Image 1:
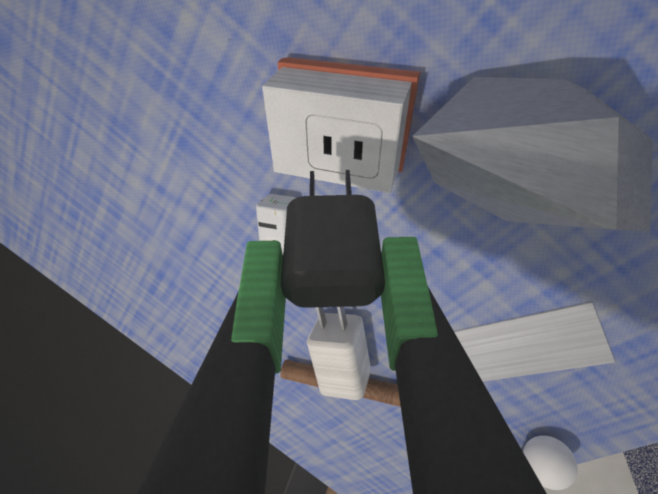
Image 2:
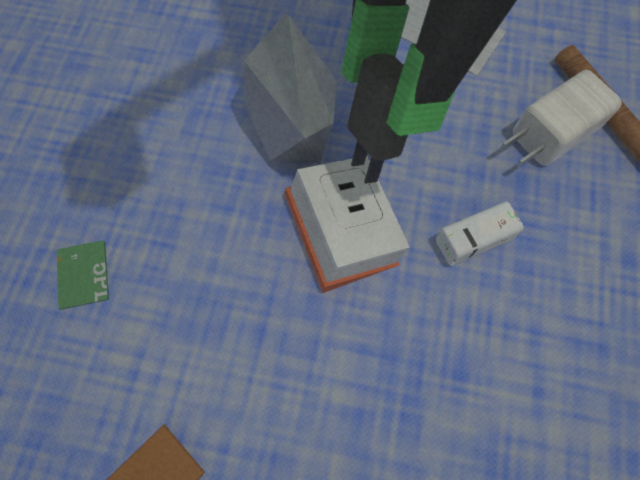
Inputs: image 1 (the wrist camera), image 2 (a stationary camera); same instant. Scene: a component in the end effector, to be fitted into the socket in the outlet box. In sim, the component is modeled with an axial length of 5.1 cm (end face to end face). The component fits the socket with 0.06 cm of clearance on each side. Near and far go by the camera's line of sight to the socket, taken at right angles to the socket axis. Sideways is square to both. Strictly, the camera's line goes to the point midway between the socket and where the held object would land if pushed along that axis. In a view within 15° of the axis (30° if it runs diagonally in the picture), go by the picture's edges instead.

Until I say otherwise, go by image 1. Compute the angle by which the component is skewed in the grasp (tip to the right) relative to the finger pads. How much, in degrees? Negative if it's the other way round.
0
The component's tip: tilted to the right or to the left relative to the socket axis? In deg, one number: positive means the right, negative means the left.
-19
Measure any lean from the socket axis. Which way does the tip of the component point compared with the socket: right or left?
Left
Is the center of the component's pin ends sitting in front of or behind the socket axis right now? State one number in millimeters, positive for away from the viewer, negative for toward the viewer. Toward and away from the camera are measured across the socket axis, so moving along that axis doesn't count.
0
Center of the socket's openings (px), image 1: (342, 148)
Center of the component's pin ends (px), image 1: (330, 176)
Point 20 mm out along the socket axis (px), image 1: (327, 176)
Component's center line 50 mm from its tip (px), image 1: (333, 292)
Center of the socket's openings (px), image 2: (351, 197)
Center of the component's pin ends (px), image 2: (363, 173)
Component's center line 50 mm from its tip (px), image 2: (393, 70)
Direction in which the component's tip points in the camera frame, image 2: [-0.17, 0.70, 0.70]
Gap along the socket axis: 19 mm
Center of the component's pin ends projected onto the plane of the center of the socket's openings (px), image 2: (351, 195)
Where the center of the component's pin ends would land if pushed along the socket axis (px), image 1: (344, 149)
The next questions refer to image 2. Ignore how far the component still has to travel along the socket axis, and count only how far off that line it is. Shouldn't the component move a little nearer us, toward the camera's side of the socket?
Yes
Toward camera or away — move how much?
1 mm toward the camera.
